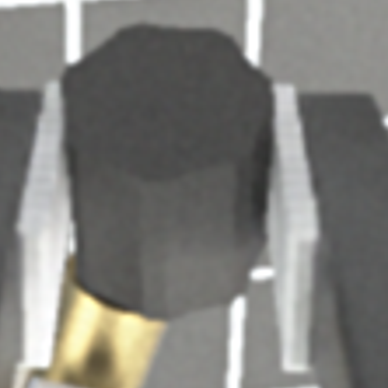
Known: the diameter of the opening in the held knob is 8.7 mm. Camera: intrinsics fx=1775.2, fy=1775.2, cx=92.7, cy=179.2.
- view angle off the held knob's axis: 38 degrees
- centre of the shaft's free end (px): (122, 278)
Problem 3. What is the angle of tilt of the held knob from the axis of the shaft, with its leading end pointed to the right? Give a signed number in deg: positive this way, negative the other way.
14
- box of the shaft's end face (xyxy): [66, 242, 178, 316]
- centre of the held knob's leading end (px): (168, 243)
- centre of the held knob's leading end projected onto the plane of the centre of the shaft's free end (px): (152, 284)
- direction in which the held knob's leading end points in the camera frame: [0.04, 0.65, 0.76]
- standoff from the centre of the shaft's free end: 3.8 mm
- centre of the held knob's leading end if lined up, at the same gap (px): (138, 236)
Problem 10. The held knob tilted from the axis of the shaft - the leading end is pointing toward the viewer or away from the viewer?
away
